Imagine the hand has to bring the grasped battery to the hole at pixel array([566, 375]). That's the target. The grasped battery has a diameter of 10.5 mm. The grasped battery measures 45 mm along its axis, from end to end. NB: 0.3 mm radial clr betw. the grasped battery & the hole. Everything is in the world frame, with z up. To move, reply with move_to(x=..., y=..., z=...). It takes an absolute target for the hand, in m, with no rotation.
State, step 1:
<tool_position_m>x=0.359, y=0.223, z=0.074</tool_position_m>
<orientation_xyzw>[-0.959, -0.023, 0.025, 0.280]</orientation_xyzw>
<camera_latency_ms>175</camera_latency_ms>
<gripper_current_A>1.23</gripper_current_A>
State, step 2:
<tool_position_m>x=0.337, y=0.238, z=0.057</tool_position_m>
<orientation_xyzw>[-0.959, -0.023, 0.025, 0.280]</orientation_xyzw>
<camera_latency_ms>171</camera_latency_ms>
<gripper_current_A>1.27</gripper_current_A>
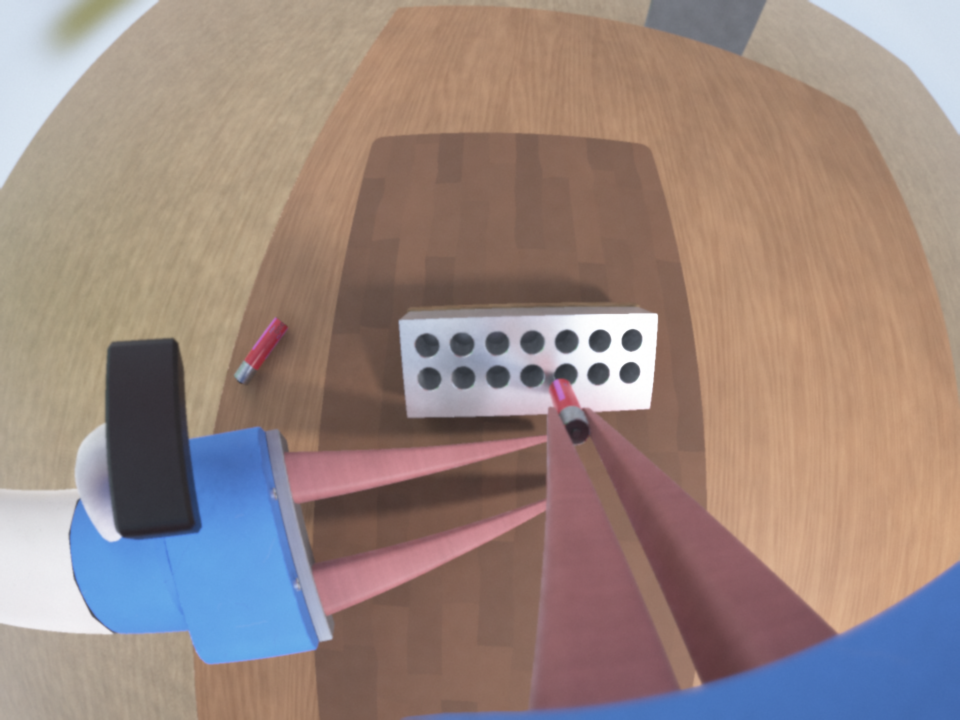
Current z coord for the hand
0.057 m
